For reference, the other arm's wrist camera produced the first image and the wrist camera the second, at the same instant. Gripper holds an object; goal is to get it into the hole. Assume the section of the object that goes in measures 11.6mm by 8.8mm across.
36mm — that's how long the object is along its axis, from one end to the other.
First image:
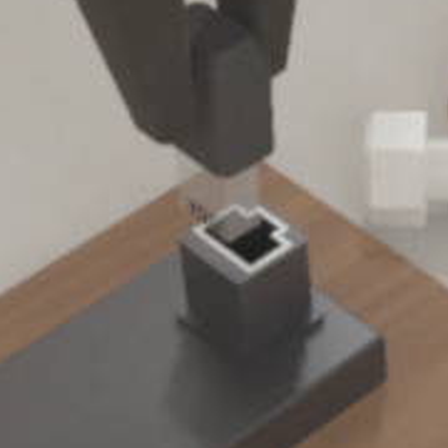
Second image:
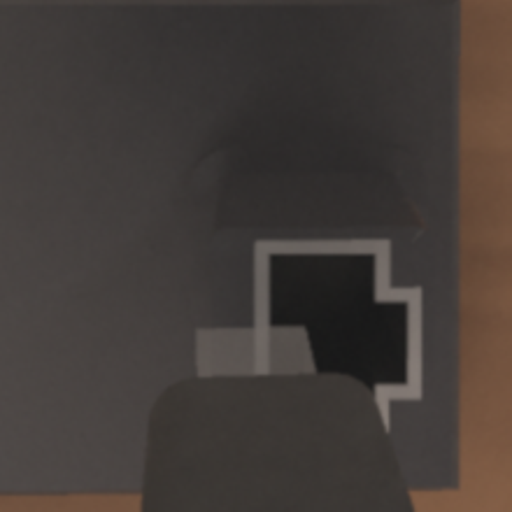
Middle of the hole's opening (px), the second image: (322, 343)
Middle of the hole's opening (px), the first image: (242, 237)
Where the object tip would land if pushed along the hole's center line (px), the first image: (224, 257)
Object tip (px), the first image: (220, 216)

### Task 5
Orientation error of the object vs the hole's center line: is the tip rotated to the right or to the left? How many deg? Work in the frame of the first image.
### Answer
2° left
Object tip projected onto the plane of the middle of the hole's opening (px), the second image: (249, 365)

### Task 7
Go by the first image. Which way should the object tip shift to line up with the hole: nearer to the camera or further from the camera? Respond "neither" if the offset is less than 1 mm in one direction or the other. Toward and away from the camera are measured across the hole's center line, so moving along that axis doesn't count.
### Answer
Further

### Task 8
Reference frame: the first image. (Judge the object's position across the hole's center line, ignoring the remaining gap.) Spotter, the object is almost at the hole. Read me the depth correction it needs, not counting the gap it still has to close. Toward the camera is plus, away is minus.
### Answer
-4.1 mm
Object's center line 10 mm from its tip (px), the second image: (259, 502)
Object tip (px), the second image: (250, 421)
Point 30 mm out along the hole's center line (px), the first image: (227, 92)

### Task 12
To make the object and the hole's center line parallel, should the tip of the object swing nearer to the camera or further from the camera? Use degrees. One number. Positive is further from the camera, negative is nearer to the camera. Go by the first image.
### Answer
+1

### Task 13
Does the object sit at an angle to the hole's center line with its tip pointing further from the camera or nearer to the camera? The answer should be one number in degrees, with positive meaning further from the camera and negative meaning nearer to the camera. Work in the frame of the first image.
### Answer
-1

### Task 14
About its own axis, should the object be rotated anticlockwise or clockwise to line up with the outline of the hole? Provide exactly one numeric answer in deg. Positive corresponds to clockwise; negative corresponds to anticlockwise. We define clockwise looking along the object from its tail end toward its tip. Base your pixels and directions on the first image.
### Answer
0

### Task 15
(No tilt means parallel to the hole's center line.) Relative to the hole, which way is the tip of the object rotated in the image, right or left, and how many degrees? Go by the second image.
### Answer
Left, 2 degrees

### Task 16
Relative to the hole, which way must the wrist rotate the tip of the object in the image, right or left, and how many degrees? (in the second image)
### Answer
Right, 2 degrees
